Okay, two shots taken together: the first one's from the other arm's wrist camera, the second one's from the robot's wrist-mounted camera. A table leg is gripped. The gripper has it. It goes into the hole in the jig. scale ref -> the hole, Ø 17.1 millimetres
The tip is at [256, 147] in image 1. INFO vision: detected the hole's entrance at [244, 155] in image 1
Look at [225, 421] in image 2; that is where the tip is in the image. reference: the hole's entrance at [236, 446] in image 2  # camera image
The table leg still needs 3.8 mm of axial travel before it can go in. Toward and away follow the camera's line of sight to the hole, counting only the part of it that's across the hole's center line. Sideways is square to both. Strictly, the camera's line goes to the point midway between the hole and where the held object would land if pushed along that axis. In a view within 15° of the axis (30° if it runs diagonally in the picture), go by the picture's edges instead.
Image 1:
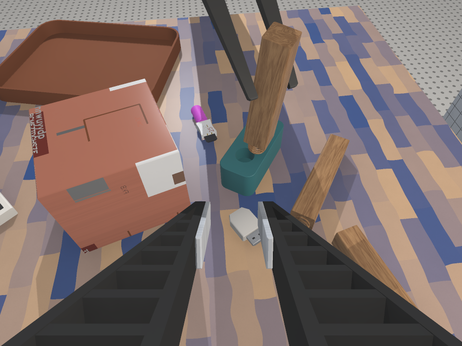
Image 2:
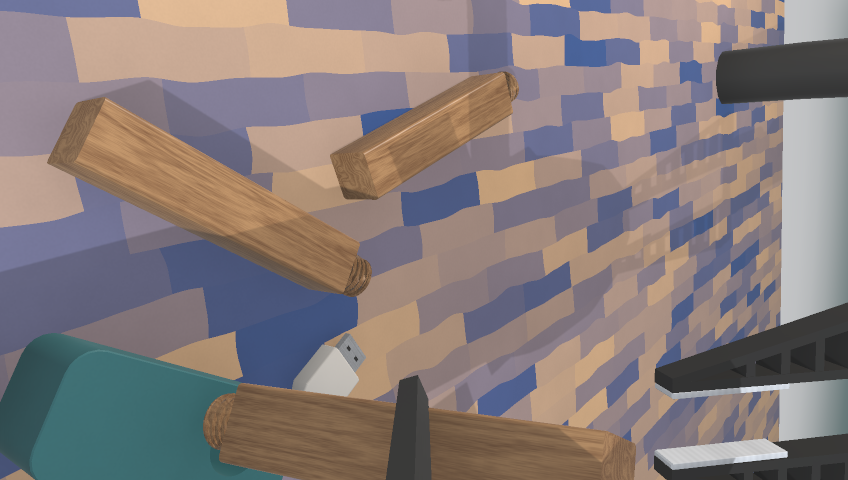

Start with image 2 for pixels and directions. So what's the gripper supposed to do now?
Tilt the table leg's tail end 8° down in the image, pivoting on its tip. Shift the table leg 5.1 mm down in the image and 10.5 mm farther from the camera. Then slide it straight in.
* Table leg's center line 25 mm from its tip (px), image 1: [260, 129]
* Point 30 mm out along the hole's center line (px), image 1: [245, 130]
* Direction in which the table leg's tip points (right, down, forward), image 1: [-0.08, 0.52, 0.85]
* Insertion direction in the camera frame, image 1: [0.01, 0.61, 0.79]
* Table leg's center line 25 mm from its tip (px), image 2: [287, 432]
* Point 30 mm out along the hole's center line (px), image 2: [301, 476]
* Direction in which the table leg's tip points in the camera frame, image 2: [-0.82, 0.04, 0.57]
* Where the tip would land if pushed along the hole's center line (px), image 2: [217, 418]
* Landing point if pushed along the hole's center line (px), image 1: [256, 150]

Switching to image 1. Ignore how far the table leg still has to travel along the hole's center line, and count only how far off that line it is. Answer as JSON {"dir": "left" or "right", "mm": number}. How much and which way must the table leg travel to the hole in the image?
{"dir": "left", "mm": 10.0}
